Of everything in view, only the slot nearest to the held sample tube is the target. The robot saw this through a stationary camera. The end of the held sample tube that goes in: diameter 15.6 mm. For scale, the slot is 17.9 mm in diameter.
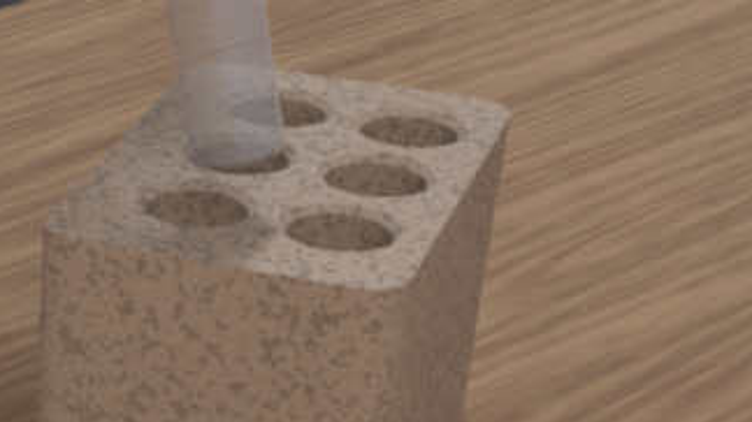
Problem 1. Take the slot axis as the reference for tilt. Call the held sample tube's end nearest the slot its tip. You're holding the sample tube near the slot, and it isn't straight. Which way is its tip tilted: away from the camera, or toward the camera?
toward
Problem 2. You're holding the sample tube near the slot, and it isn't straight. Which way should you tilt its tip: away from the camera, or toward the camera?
away
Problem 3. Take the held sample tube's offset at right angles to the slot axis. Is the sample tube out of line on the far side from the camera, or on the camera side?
On the camera side, 3.3 mm.
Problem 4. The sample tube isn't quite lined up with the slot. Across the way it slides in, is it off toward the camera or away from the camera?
toward
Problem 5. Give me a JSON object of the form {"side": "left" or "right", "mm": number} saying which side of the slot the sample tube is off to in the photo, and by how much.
{"side": "right", "mm": 6.3}
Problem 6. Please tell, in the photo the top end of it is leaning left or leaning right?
left
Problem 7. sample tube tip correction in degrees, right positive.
-14
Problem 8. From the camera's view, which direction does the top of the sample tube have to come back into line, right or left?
Right
